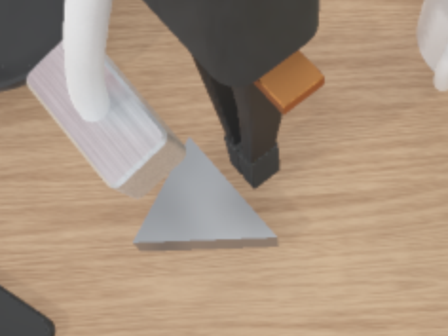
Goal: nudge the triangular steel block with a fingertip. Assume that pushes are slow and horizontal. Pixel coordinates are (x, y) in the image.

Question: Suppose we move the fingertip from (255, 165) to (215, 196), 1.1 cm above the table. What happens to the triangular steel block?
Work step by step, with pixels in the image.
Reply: In the image, it goes mostly left.
The center of mass is at (202, 210).
The push's line passes through the center of mass.
Pushing left, through the center of mass, slides it with almost no turn.
Answer: It slides along with almost no turn.
